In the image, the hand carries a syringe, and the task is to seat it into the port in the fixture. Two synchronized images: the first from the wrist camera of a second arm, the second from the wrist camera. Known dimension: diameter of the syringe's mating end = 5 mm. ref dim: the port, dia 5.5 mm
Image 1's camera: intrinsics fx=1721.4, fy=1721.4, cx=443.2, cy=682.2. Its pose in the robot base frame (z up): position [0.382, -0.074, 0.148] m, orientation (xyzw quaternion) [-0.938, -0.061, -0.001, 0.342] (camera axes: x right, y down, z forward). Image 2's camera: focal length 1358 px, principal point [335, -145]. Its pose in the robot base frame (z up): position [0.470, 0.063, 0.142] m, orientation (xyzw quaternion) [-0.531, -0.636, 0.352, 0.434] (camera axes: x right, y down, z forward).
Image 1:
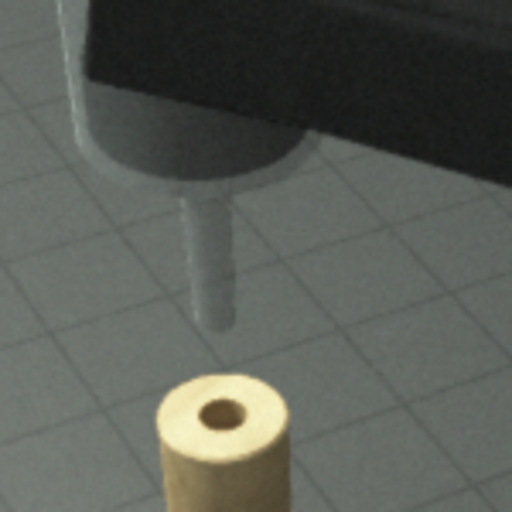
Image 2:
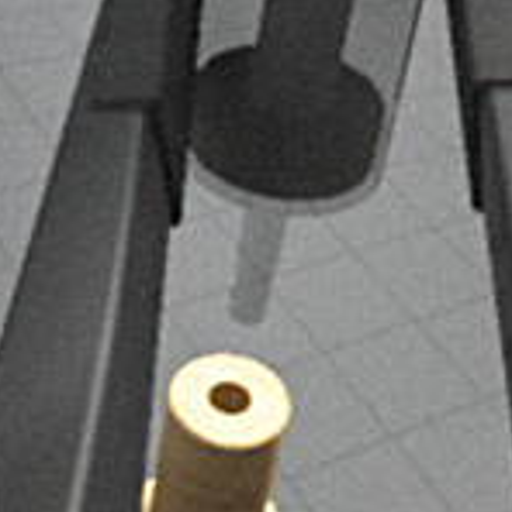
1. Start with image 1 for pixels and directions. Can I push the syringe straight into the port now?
Yes. It's lined up and straight, so push it straight in.
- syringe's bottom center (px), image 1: [215, 320]
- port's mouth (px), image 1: [223, 414]
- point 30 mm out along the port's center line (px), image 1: [205, 175]
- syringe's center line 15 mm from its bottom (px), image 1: [205, 195]
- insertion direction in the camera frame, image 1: [-0.04, 0.64, 0.77]
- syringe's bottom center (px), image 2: [247, 313]
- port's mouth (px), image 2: [229, 397]
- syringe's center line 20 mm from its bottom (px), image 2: [275, 168]
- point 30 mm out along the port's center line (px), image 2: [271, 189]
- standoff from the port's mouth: 12.6 mm
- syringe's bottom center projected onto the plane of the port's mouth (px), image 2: [230, 397]
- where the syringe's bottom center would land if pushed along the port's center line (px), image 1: [222, 414]

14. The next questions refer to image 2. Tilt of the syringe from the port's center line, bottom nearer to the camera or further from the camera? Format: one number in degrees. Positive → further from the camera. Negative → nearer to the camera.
0

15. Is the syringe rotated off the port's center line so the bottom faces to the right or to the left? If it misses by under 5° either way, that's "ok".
ok

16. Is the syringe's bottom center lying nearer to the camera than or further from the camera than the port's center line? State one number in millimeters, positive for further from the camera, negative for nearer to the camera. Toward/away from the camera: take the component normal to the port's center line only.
0.1
